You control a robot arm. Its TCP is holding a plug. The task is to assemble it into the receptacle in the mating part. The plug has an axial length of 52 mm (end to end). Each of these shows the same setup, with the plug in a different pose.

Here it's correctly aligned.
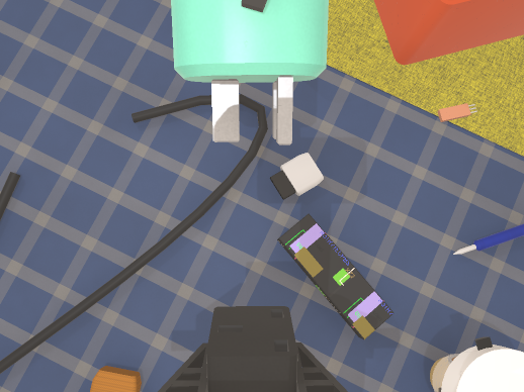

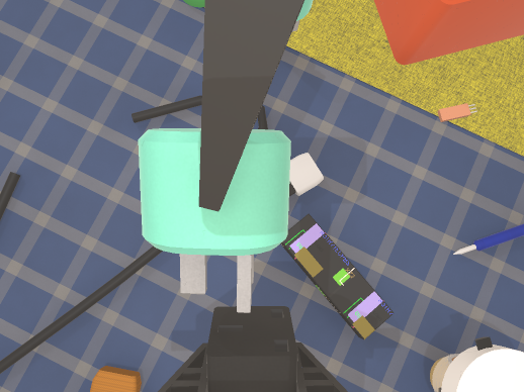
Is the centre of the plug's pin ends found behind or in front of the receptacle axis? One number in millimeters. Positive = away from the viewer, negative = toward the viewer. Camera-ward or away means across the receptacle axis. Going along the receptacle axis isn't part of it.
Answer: -5.1
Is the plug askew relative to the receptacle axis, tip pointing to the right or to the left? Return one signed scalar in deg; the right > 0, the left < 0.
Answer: -1.3
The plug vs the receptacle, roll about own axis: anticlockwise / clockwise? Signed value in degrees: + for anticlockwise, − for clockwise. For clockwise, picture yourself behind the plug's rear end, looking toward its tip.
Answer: -2.4
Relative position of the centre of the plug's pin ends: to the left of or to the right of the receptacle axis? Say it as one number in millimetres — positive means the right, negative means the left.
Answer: -11.5

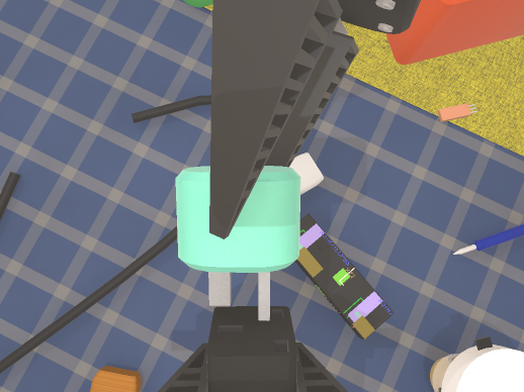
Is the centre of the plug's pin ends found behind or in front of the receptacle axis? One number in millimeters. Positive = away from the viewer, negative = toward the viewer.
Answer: 15.5
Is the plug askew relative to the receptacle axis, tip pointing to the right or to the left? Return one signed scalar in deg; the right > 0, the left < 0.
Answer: -0.2
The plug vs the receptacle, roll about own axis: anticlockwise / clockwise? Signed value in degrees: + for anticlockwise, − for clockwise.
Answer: -2.8
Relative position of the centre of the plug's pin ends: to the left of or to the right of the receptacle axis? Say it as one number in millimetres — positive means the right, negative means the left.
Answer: -4.3

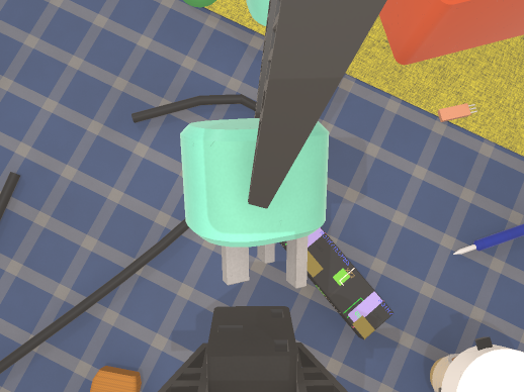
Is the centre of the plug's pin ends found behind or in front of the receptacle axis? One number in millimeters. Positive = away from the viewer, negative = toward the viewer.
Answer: 3.0
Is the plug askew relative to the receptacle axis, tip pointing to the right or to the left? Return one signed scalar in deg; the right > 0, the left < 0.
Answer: 0.5
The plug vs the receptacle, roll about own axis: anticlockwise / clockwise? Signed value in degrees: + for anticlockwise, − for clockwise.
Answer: 24.9
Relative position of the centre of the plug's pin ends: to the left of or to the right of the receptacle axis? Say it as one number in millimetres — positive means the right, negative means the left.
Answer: 1.5
